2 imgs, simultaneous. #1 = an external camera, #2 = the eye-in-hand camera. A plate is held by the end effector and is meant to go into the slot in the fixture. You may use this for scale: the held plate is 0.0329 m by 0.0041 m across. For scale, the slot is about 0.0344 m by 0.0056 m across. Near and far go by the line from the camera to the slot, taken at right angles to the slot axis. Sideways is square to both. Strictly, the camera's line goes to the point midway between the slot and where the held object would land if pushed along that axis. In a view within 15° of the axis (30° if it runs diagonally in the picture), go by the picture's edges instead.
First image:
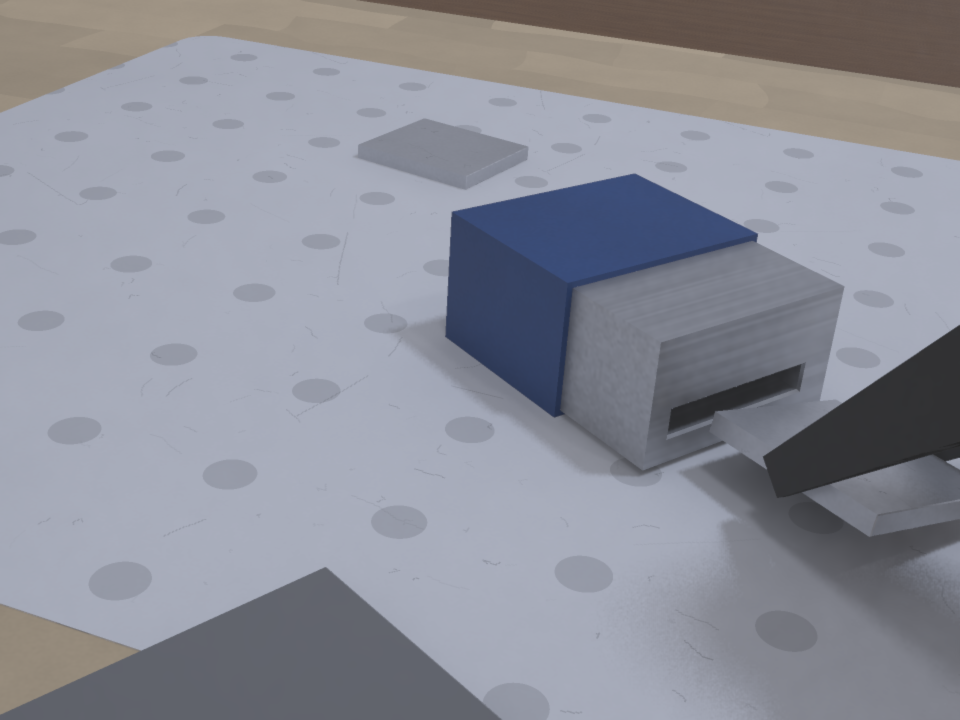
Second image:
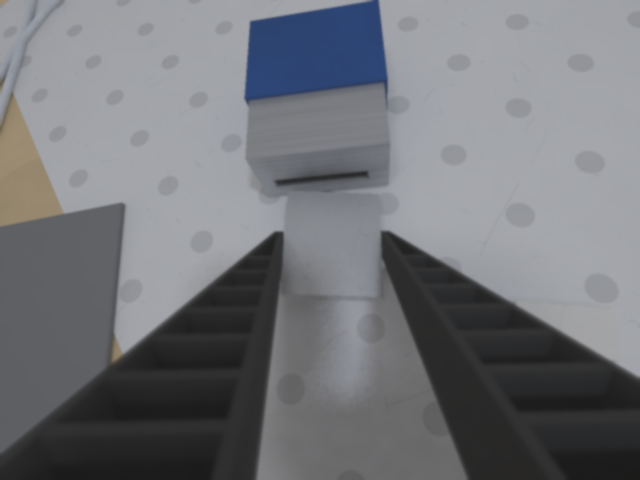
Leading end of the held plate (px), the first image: (774, 414)
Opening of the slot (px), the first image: (738, 399)
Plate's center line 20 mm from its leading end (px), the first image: (854, 463)
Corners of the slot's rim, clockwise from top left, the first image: (673, 410), (803, 365), (798, 390), (669, 436)
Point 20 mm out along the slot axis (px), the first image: (818, 449)
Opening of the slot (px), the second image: (321, 180)
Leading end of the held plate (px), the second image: (333, 194)
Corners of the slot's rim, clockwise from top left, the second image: (274, 180), (368, 171), (368, 179), (278, 188)
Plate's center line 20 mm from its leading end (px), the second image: (332, 245)
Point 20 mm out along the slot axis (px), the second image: (322, 230)
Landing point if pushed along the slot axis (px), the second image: (332, 181)
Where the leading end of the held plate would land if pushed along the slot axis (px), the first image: (752, 400)

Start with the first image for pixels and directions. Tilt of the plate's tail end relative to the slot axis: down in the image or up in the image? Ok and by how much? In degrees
0 deg

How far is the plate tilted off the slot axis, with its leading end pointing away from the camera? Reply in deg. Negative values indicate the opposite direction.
3

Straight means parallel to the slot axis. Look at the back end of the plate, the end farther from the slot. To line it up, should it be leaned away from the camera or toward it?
Away

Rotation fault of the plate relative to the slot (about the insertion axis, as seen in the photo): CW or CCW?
CW

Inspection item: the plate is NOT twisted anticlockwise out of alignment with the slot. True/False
True

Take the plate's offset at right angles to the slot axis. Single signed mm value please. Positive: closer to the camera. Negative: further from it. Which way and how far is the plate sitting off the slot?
-4.1

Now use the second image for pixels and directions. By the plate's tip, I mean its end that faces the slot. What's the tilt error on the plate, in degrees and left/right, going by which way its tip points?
3° right

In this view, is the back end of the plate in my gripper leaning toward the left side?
Yes
